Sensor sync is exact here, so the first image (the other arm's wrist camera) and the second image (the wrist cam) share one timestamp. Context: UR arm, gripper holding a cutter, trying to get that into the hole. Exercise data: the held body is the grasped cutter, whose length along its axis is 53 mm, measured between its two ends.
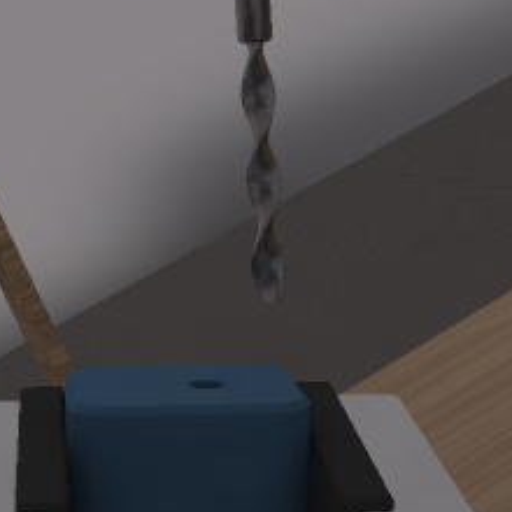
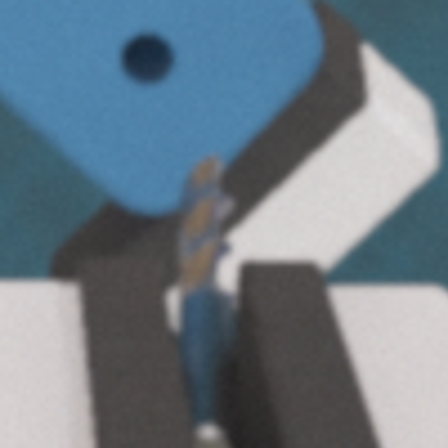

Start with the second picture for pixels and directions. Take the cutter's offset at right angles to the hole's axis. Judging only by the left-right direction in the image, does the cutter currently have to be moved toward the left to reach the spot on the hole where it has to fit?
Yes
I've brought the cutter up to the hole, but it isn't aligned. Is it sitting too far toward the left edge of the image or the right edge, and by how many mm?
The right edge, 2.3 mm
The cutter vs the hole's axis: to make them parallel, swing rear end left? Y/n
no
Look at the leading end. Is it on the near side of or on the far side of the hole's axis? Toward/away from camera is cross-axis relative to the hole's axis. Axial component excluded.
far side
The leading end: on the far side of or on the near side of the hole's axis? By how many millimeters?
far side, 7.0 mm
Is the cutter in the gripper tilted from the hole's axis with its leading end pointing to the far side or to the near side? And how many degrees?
far side, 1°
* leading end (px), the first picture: (270,299)
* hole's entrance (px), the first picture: (206,384)
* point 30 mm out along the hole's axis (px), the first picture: (204,123)
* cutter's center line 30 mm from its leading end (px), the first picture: (254,34)
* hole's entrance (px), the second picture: (147,59)
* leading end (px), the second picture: (206,176)
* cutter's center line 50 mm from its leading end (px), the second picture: (206,441)
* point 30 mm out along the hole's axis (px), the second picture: (173,180)
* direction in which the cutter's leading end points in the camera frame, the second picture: [0.08, -0.19, 0.98]
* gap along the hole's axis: 10.1 mm
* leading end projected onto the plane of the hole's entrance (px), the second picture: (195,136)
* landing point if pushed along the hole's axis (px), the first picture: (270,387)
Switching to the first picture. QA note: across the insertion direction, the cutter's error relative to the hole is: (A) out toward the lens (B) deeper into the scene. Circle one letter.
A
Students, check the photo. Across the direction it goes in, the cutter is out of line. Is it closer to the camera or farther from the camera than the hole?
Closer
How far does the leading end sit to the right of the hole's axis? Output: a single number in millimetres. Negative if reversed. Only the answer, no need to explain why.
+7.3
